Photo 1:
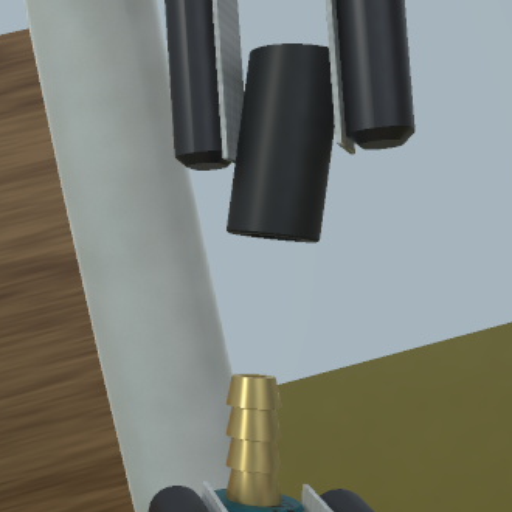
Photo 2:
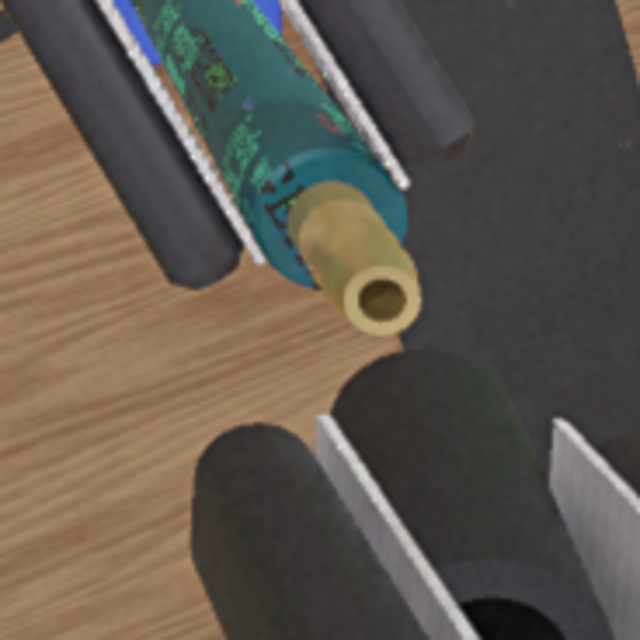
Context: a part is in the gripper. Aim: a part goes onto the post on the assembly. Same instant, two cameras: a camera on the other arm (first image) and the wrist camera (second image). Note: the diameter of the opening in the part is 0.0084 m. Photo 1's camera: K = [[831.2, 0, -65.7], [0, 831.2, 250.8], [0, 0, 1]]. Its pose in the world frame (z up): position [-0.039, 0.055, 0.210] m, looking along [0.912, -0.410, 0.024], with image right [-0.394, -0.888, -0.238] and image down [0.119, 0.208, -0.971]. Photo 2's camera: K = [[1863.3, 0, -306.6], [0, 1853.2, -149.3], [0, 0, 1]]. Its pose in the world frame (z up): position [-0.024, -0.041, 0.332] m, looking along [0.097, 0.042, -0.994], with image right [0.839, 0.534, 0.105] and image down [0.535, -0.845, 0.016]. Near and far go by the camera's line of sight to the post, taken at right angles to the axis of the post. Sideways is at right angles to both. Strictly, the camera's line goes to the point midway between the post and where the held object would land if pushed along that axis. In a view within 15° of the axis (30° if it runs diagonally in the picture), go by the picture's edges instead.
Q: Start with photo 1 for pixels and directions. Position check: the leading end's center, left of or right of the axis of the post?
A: Right
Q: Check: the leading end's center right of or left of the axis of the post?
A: Right
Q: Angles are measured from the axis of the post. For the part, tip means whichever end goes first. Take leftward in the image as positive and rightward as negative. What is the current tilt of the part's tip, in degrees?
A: 7°
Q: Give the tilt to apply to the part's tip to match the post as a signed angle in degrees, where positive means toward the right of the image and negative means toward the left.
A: +7°
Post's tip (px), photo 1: (253, 376)
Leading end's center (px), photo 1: (271, 237)
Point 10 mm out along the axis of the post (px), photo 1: (253, 310)
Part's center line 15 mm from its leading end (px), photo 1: (284, 140)
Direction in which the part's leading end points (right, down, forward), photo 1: [-0.13, 0.99, 0.01]
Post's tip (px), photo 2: (381, 300)
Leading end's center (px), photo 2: (423, 432)
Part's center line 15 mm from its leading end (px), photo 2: (458, 542)
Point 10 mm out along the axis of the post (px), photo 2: (414, 350)
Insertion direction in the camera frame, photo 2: [0.10, -0.16, 0.98]
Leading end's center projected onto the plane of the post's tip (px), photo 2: (353, 315)
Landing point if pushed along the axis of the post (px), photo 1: (271, 376)
